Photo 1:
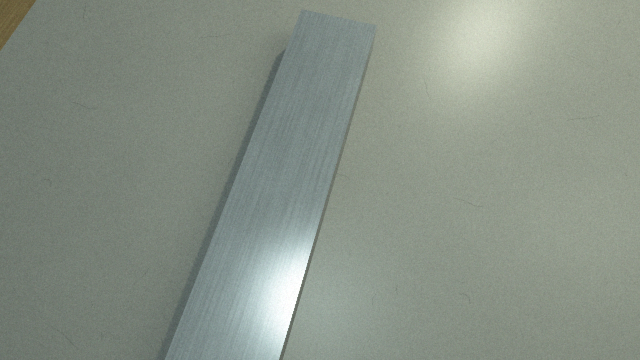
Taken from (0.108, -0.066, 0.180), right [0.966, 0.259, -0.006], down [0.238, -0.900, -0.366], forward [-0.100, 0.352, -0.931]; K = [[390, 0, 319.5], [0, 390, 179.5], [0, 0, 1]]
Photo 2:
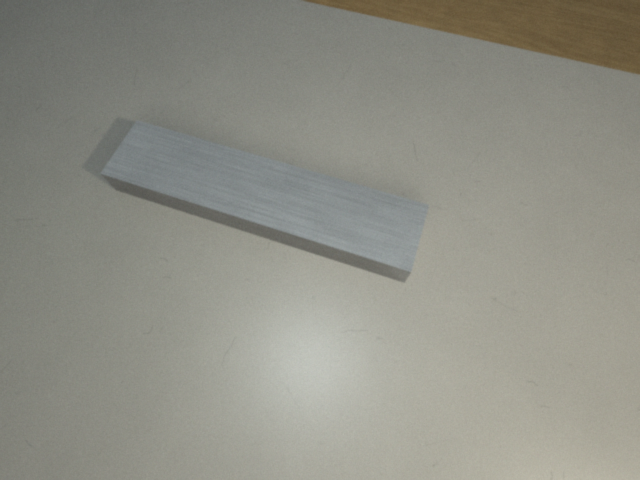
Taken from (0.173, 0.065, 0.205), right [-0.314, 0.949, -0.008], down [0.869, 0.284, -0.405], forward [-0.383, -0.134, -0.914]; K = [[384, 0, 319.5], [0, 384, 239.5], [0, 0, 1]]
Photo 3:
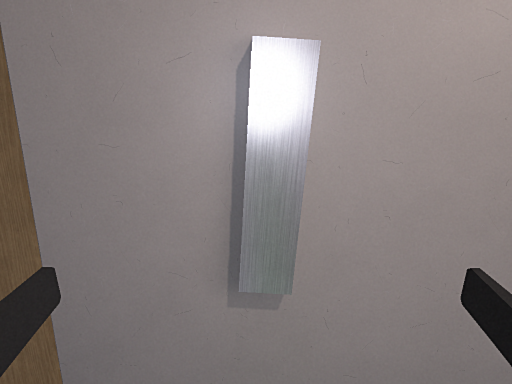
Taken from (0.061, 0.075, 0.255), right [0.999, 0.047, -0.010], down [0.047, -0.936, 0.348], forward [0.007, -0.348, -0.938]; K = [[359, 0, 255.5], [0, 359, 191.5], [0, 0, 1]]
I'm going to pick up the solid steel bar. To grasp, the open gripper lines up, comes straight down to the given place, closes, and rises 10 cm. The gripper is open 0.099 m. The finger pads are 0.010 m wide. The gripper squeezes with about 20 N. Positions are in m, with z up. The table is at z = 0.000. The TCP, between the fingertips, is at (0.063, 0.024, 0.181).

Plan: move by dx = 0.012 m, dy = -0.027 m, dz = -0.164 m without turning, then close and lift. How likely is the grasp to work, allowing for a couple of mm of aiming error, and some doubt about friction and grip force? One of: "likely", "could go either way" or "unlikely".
could go either way

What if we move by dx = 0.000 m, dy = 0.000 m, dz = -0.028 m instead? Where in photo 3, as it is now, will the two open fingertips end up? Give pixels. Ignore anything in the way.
(103, 231) and (416, 232)

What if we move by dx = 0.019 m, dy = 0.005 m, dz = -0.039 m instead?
(171, 206) and (462, 206)
